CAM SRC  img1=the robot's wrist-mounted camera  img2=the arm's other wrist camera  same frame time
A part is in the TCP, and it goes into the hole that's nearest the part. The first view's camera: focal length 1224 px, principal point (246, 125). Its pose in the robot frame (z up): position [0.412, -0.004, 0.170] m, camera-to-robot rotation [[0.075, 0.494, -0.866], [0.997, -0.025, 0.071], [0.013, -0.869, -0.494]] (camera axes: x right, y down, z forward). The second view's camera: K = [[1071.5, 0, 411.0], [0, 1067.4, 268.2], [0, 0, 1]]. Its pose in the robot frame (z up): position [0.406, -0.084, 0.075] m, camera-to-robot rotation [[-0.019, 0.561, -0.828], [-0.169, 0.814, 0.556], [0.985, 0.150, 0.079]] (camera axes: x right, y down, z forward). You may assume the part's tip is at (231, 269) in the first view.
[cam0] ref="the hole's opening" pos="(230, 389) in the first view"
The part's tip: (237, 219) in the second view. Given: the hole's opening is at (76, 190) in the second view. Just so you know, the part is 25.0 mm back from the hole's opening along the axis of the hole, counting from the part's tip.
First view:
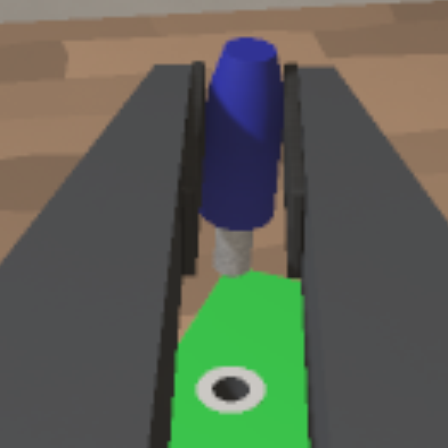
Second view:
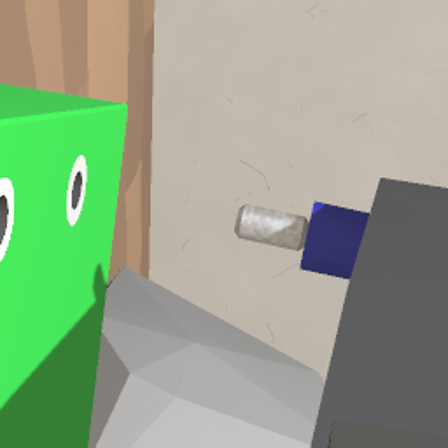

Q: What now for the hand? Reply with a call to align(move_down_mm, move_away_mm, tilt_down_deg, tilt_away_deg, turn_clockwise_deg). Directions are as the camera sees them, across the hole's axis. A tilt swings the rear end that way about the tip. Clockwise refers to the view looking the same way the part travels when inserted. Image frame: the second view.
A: align(-0.7, 1.5, -4, -1, 0)
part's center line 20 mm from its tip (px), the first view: (241, 157)
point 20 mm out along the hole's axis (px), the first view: (231, 289)
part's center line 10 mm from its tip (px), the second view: (300, 233)
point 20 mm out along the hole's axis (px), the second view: (206, 210)
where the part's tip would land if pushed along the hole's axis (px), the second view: (73, 194)
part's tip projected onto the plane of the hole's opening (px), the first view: (230, 396)

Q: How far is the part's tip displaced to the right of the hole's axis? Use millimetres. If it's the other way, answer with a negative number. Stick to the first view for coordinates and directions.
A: -0.1

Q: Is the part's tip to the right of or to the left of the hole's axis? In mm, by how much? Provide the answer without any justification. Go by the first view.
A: left, 0.1 mm

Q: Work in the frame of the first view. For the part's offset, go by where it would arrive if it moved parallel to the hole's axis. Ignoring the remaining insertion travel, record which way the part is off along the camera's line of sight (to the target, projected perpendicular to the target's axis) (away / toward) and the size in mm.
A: Toward, 1.6 mm
